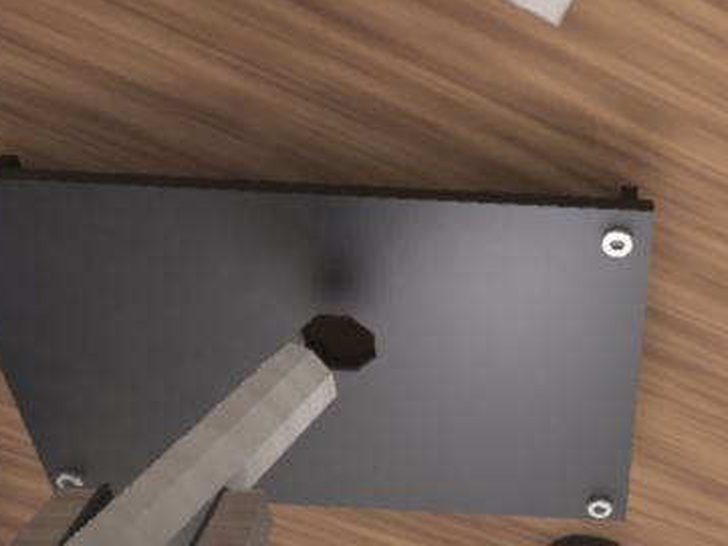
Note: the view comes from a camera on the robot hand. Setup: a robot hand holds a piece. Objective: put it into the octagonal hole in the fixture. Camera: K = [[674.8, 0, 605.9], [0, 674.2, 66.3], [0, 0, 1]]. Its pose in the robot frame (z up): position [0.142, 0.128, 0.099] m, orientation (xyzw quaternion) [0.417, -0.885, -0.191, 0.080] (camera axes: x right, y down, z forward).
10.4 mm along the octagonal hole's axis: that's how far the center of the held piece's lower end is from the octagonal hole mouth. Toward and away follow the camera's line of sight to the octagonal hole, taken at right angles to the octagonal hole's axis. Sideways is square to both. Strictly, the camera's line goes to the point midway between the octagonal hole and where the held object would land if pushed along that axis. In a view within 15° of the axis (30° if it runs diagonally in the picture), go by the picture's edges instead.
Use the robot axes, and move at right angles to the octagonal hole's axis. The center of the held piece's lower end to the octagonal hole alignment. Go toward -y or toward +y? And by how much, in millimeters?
3 mm +y

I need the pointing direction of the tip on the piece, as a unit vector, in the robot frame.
[-0.24, -0.26, -0.93]

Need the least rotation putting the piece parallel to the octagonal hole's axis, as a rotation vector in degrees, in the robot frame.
[15, -14, 0]

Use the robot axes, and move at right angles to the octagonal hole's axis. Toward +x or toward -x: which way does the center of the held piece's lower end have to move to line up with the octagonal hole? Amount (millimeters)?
4 mm -x

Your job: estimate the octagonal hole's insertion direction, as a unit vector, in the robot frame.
[0.00, 0.00, -1.00]

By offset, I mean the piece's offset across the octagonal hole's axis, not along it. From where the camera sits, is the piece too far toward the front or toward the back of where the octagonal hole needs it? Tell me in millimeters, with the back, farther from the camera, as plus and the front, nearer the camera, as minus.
-4 mm

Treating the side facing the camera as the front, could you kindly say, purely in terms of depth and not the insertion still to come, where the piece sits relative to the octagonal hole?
In front of it

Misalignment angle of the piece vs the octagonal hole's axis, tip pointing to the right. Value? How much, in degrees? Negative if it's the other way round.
19.0

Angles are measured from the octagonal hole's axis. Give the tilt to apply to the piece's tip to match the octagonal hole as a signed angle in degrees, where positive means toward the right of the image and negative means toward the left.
-19.0°

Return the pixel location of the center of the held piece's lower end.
[306, 373]

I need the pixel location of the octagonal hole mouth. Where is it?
[337, 343]

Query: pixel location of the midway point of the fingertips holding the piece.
[171, 499]

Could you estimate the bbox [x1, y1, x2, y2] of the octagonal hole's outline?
[301, 316, 374, 369]

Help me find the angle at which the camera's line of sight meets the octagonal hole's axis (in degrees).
50.0

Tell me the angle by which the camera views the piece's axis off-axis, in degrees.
63.7

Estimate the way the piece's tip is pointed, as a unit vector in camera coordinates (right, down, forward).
[0.38, -0.36, 0.86]

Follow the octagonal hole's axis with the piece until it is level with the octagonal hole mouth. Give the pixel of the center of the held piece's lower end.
[332, 323]
